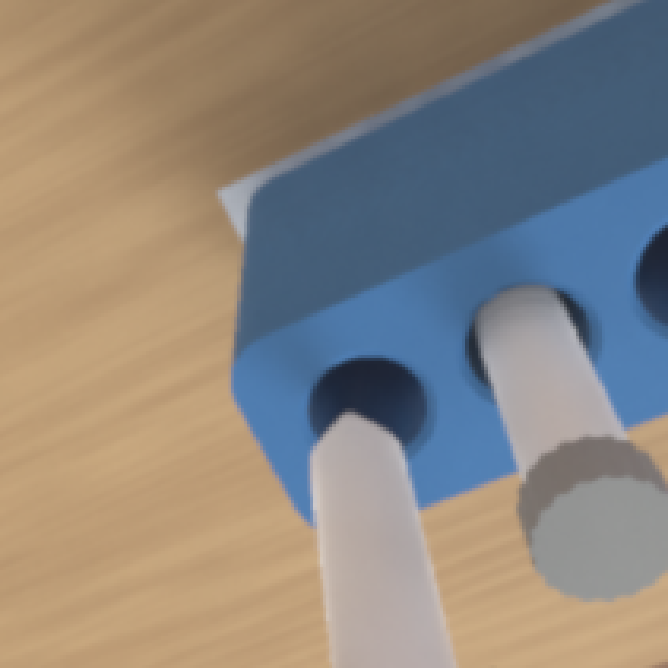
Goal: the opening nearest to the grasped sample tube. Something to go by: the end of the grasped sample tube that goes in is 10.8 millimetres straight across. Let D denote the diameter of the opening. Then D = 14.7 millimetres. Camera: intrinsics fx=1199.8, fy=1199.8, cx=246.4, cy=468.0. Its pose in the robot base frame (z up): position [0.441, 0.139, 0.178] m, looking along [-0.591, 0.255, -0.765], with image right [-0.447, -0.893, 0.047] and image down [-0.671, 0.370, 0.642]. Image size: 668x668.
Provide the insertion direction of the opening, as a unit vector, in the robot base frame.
[-0.18, 0.00, -0.98]

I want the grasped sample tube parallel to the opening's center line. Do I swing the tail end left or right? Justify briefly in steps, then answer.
Tip at [349, 422]
30 mm back along its center line: [376, 570]
If it were straight, that would be at [361, 568]
The difference has a component of 14.0 px right
At about 10.11 px/mm, that's 14.0 / 10.11 = 1.4 mm
Its tail end leans asin(1.4 / 30) = 3° that way, so its tip points left
Answer: Left

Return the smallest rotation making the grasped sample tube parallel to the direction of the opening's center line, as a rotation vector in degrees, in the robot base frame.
[-2, 2, 0]

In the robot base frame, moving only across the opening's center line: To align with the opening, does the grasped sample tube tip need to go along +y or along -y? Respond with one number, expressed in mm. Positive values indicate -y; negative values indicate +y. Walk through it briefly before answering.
Move right ≈ 2.3 mm, along [-0.32, -0.95, 0.06]
Move to the far side ≈ -0.1 mm, along [-0.93, 0.32, 0.17]
y: 2.3 × -0.95 + -0.1 × 0.32 = -2.2 mm
Answer: 2.2

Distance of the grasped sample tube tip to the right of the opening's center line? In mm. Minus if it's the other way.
-2.3

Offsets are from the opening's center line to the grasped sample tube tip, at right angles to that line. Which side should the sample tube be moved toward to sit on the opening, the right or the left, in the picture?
right

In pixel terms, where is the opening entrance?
[367, 413]

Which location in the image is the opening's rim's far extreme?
[372, 464]

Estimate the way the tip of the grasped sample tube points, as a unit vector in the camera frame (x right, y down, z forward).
[-0.02, -0.52, 0.85]

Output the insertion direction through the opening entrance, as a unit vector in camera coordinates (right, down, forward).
[0.03, -0.51, 0.86]

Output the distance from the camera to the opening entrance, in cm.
14.7 cm

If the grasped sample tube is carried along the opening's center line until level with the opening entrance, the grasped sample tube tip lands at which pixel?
[348, 416]
